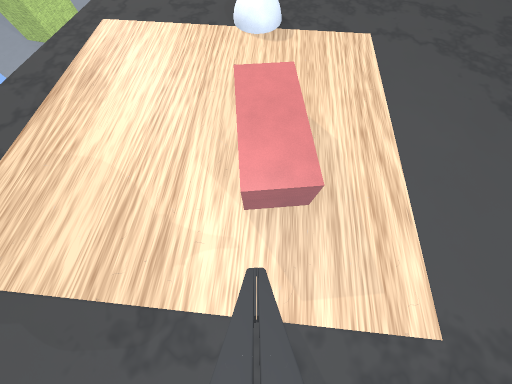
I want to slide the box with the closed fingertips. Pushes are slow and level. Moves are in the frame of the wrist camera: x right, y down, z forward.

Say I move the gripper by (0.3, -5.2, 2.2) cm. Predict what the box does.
It slides along with almost no turn.

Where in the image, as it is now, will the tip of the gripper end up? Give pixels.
(259, 186)
